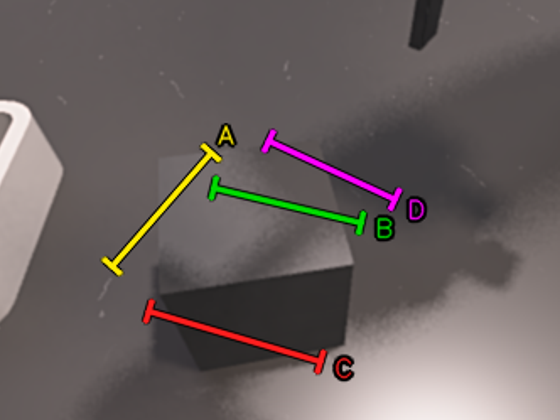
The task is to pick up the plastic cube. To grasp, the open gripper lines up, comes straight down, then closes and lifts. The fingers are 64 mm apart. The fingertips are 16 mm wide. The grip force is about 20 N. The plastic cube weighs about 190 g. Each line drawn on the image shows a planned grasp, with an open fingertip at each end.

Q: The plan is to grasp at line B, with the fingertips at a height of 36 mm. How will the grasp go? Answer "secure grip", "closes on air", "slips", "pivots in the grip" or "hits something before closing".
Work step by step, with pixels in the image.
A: Open fingertips: (213, 188) and (361, 222)
Way in: a finger hits the plastic cube at (191, 155).
Answer: hits something before closing
